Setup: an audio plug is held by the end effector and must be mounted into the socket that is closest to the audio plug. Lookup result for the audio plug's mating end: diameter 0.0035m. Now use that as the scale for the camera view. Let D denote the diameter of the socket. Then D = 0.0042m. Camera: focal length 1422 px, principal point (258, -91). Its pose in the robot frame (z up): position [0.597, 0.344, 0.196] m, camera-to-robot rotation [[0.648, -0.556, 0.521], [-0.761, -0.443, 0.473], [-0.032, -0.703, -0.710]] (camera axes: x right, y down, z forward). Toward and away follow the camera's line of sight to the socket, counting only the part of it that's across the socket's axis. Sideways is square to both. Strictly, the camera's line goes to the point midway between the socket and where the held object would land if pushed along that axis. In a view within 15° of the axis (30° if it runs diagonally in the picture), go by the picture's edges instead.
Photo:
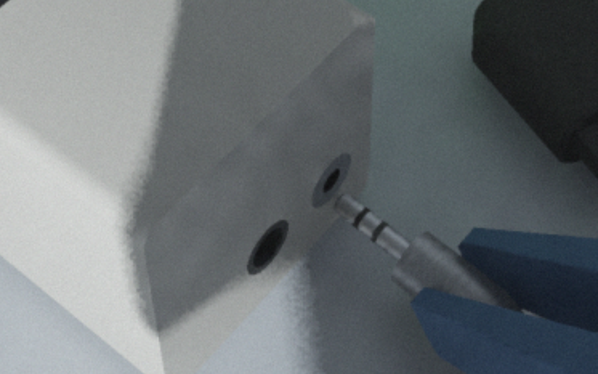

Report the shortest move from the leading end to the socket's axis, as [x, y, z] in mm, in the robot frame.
[-0.1, 0.0, 4.1]
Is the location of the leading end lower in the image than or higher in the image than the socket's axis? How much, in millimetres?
lower, 1.8 mm
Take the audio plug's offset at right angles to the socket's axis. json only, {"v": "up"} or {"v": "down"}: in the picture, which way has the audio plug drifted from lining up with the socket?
{"v": "down"}
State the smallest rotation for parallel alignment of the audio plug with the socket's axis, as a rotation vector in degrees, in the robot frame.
[-3, 0, 3]
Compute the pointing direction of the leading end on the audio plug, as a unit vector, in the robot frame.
[0.04, 1.00, 0.05]
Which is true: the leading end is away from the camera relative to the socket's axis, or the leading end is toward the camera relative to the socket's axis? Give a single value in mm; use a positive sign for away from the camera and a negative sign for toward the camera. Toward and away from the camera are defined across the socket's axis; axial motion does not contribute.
3.7
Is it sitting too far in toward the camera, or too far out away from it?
Too far out away from it
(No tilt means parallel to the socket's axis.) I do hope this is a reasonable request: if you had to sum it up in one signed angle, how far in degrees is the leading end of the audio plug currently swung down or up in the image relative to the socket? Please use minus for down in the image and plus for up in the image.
+3.6°
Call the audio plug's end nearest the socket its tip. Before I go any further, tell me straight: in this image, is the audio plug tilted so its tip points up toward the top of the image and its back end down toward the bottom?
Yes
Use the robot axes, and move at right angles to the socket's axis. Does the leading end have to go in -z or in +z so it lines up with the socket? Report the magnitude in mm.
+z, 4.1 mm
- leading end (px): (339, 200)
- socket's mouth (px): (331, 180)
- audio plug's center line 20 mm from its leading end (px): (442, 281)
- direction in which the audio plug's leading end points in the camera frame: [-0.73, -0.50, 0.46]
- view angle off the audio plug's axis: 71.9 degrees
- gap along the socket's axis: 1.5 mm
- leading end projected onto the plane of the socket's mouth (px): (331, 195)
